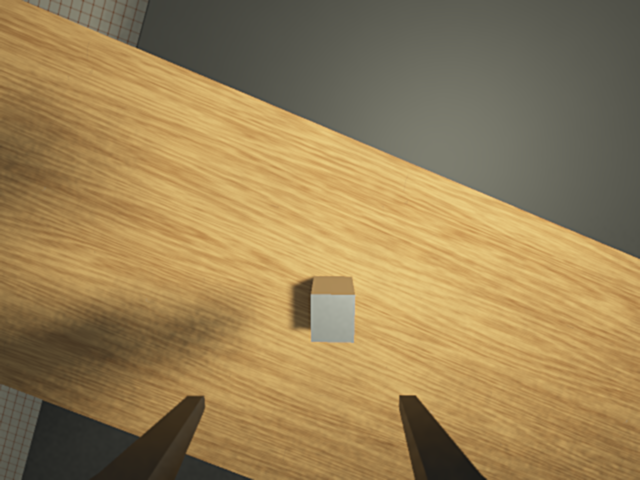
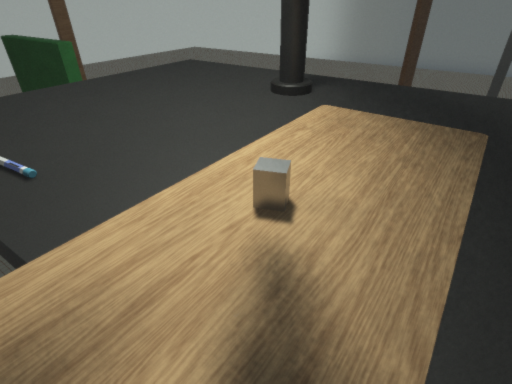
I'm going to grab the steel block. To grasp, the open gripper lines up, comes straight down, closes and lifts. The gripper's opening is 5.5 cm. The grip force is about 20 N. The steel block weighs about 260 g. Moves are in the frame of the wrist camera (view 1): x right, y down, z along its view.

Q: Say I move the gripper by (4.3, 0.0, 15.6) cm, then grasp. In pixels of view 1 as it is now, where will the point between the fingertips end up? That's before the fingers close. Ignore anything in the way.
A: (378, 310)

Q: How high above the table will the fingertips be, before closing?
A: 2.4 cm

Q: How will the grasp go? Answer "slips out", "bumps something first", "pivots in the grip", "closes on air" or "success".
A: bumps something first

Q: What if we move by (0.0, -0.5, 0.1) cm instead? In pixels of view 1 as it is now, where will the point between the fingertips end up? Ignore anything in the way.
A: (301, 381)

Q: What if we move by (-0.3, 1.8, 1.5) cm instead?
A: (293, 440)

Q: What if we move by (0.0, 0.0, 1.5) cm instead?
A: (303, 383)

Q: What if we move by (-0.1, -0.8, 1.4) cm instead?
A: (299, 359)
